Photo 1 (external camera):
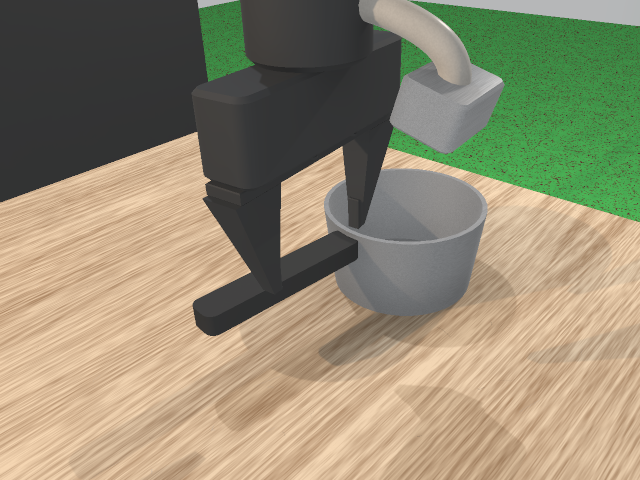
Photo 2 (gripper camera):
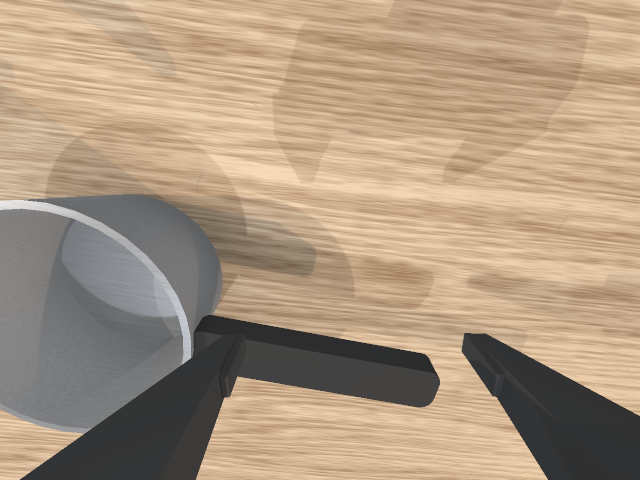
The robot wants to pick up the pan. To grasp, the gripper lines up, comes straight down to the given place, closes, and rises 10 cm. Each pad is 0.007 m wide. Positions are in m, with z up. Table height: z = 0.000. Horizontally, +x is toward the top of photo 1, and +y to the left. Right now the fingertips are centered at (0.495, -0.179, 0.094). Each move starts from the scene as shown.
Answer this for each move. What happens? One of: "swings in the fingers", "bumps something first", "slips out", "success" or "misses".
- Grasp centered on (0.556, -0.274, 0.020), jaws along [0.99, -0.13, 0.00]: swings in the fingers
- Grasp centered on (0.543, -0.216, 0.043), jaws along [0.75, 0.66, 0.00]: bumps something first
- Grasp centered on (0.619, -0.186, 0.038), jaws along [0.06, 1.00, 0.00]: success
